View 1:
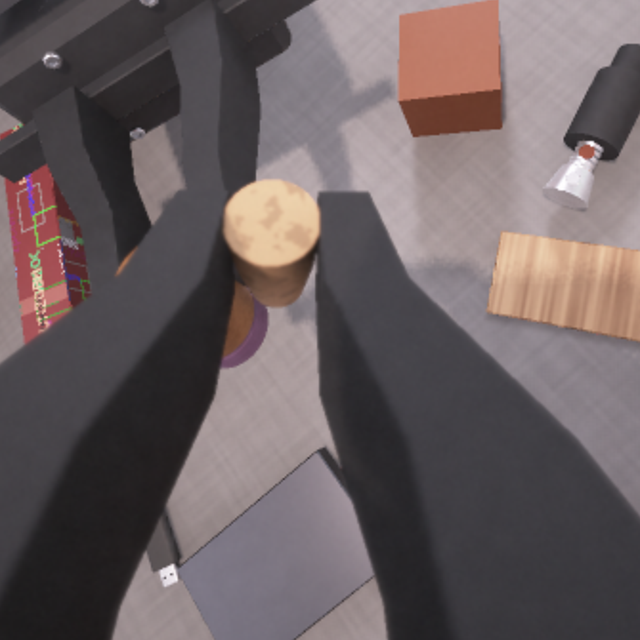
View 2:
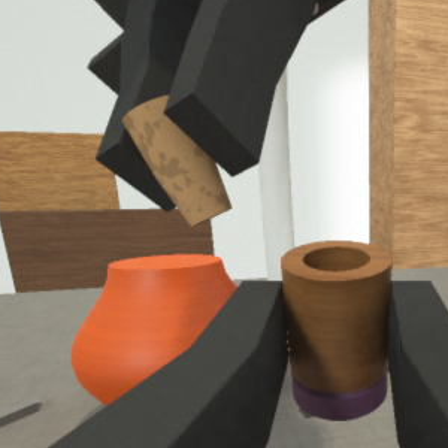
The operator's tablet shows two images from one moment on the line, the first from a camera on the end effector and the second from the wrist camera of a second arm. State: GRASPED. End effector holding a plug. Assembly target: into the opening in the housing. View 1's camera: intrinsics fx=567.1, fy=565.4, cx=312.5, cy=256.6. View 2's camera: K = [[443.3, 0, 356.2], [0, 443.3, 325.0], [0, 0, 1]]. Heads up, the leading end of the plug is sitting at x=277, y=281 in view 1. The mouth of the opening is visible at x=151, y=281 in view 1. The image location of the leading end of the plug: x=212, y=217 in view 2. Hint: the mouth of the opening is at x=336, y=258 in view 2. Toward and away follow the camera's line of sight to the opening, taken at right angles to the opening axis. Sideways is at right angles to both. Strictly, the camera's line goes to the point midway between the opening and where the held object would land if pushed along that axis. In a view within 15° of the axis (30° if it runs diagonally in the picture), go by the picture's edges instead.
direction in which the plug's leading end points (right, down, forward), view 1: [-0.03, 0.40, 0.91]
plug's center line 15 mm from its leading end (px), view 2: x=177, y=152
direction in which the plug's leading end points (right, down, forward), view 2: [0.40, 0.86, 0.31]
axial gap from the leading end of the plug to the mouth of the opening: 4 mm
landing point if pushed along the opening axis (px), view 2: x=214, y=233
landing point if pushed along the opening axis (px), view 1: x=286, y=288
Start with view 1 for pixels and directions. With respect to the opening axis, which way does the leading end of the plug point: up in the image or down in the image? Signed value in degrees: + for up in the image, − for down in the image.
-13
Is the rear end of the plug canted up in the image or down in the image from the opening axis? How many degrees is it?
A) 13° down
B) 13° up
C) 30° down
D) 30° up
B
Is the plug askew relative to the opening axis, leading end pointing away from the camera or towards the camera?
away
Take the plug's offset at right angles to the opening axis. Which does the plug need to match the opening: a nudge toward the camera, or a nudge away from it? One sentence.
It needs a nudge away from the camera.
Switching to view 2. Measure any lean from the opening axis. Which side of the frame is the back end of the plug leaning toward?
Left
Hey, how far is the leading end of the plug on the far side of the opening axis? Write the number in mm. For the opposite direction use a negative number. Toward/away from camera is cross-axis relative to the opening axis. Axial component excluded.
22
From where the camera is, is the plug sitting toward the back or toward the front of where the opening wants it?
back
